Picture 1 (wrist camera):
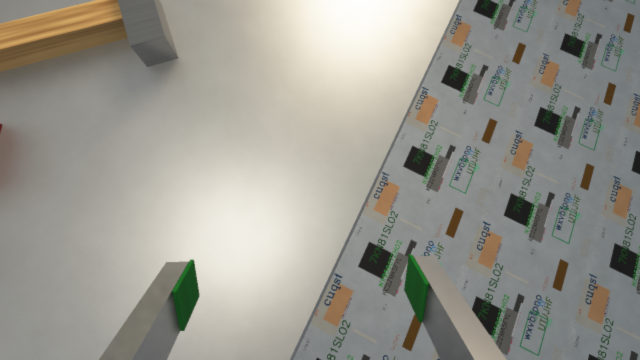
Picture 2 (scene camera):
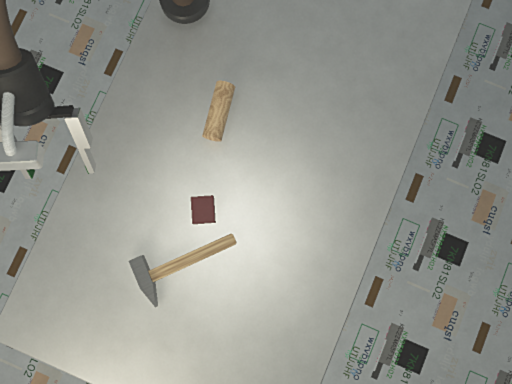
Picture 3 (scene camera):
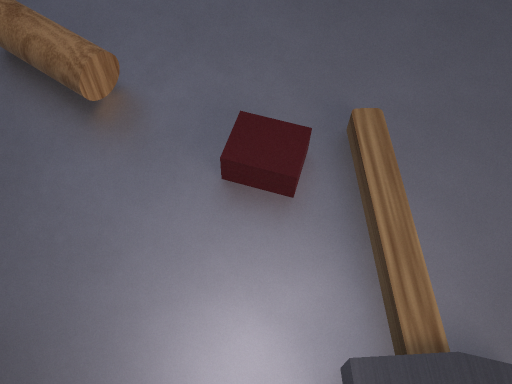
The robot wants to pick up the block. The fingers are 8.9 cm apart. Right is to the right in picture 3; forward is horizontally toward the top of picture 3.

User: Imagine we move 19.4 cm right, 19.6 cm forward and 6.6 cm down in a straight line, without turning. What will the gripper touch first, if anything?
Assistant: The block
